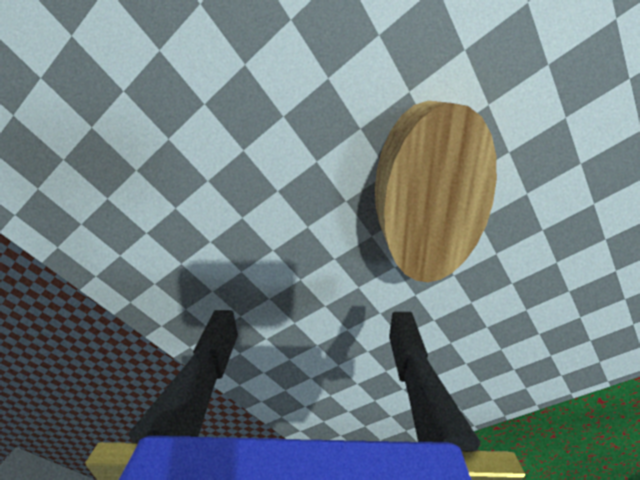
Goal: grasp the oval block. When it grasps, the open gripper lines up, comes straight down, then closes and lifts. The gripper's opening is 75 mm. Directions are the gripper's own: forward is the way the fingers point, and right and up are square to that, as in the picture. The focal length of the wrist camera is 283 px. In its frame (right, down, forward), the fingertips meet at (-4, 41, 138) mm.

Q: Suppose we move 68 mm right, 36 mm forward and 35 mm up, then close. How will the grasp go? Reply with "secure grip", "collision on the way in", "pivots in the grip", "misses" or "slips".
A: secure grip

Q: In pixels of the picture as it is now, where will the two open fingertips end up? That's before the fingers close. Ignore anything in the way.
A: (370, 227) and (512, 228)

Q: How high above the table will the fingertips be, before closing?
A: 10 mm

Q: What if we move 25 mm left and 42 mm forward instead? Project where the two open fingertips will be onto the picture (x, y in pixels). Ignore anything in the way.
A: (215, 273) and (335, 274)

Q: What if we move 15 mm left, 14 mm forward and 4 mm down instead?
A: (217, 310) and (356, 311)

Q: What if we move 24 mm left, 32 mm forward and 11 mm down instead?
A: (214, 299) and (337, 300)
